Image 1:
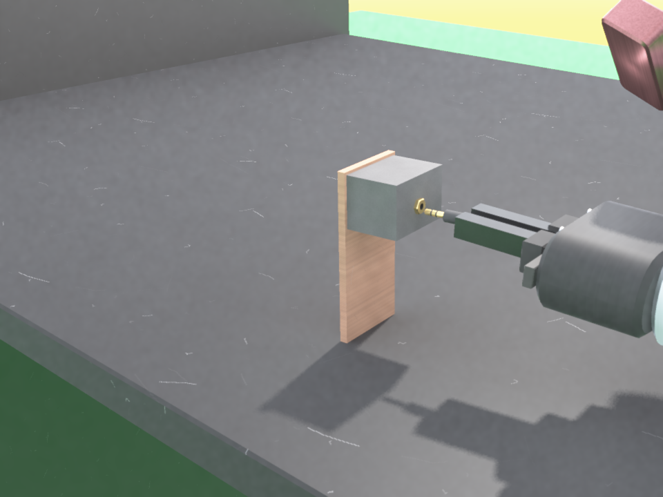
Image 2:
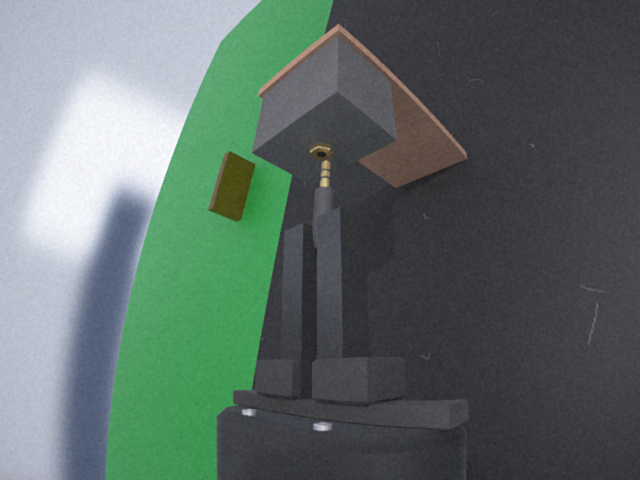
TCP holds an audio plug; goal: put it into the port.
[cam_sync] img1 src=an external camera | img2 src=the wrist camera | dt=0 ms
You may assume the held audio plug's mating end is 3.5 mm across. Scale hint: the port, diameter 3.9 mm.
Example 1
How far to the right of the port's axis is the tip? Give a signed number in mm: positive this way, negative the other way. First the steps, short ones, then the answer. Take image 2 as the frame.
Tip at (326, 162), port at (321, 154)
Gap along the axis ≈ 2.7 mm
Pushed straight in, it lands at (326, 157)
Its miss has a component of 5.0 px to the right
Scale that way ≈ 2.49 px/mm
Offset = 5.0 / 2.49 = 2.0 mm
Answer: 2.0
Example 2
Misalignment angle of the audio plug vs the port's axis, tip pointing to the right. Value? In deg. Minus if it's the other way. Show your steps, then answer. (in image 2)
Tip at (326, 162)
20 mm back along its center line: (323, 205)
If it were straight, that would be at (324, 205)
The difference has a component of 0.2 px to the left
At about 2.69 px/mm, that's 0.2 / 2.69 = 0.1 mm
Its back end leans asin(0.1 / 20) = 0° that way
Answer: 0
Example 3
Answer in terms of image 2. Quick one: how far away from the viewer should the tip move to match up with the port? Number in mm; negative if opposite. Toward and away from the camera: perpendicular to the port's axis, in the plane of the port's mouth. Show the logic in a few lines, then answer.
Image 2: tip at (326, 162), port at (321, 154)
Image 1: tip at (425, 211), port at (421, 206)
Let g be the gap along the axis, d the offset away from image 2's camera, and s the offset to the right in image 2
s ≈ 2.0 mm
In image 2 it looks 3.2 mm out along the axis: 0.79 g + 0.61 d - 0.01 s = 3.2
In image 1 it looks 2.4 mm across the axis (down is positive): 0.91 d + 0.41 s = 2.4
Solving: g = 2.7 mm, d = 1.7 mm
Answer: -1.7
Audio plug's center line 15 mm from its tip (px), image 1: (447, 216)
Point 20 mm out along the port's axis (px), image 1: (450, 213)
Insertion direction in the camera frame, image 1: [-0.80, -0.21, 0.57]
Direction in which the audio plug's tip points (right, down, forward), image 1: [-0.80, -0.20, 0.57]
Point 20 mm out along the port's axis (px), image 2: (319, 196)
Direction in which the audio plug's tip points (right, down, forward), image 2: [0.05, -0.91, 0.42]
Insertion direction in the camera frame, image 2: [0.05, -0.91, 0.40]
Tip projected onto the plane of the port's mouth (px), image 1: (421, 210)
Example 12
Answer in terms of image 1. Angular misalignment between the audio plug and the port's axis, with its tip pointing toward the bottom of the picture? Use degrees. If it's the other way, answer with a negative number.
1
